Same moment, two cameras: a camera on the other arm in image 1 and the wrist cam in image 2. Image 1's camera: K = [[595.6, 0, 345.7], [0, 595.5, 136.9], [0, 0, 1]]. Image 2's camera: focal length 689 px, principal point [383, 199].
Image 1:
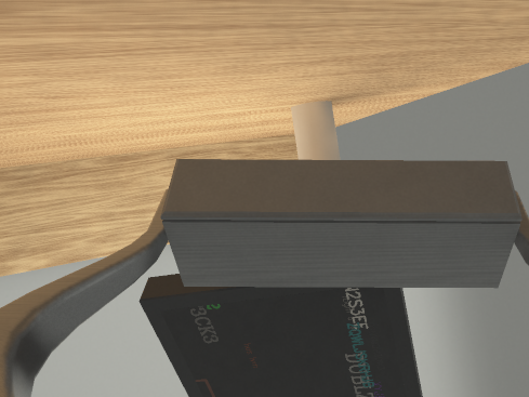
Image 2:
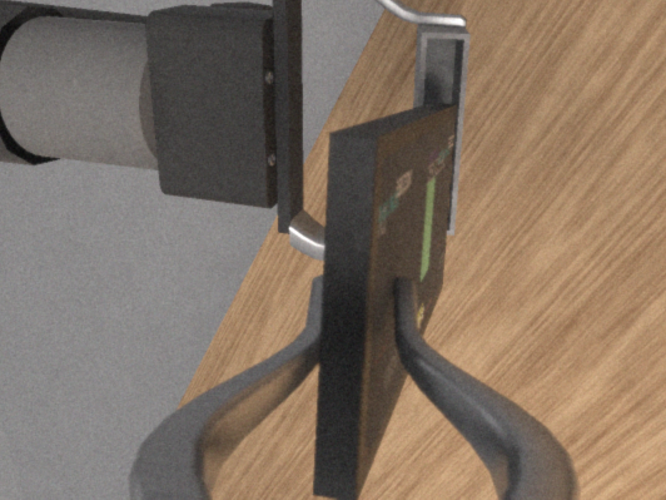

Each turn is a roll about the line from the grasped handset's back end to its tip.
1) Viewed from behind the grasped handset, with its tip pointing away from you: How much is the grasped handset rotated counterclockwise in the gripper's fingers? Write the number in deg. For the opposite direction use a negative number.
-1

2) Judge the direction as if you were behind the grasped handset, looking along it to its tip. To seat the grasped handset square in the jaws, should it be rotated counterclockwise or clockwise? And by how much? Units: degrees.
Counterclockwise, 1°

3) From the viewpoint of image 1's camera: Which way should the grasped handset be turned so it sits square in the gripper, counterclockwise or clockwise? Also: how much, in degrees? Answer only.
Clockwise, 1°

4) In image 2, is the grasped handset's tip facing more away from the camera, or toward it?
Away

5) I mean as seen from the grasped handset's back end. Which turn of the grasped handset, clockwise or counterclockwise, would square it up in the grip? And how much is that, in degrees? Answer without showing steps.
Counterclockwise, 1°
